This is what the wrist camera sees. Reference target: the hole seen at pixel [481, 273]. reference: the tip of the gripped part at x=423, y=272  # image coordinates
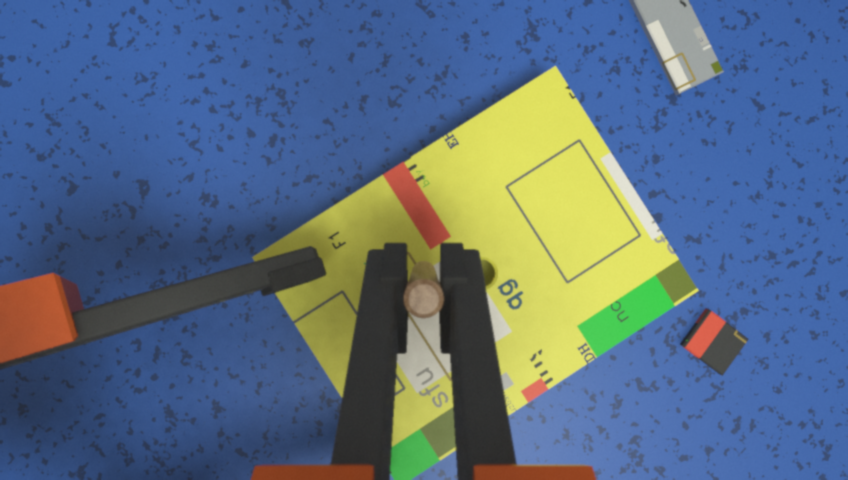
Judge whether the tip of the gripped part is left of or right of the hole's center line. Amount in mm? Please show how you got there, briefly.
Tip at x=423, y=272, hole at x=481, y=273
Gap along the axis ≈ 4.7 mm
Pushed straight in, it lands at x=423, y=272
Its miss has a component of 58.4 px left
Scale that way ≈ 2.58 px/mm
Offset = 58.4 / 2.58 = 22.6 mm
=> left, 22.6 mm
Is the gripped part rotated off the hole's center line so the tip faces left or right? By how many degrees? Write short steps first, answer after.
Tip at x=423, y=272
50 mm back along its center line: x=423, y=287
If it were straight, that would be at x=429, y=283
The difference has a component of 5.5 px left
At about 3.57 px/mm, that's 5.5 / 3.57 = 1.5 mm
Its rear end leans asin(1.5 / 50) = 2° that way, so its tip points right
=> right, 2 degrees
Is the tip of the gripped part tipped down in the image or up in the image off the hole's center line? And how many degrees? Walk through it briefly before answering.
Tip at x=423, y=272
50 mm back along its center line: x=423, y=287
If it were straight, that would be at x=429, y=283
The difference has a component of 4.0 px down in the image
At about 3.58 px/mm, that's 4.0 / 3.58 = 1.1 mm
Its rear end leans asin(1.1 / 50) = 1° that way, so its tip points up in the image
=> up, 1 degree
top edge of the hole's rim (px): x=481, y=259
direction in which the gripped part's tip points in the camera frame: [0.00, 0.00, 1.00]
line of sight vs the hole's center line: 9 degrees
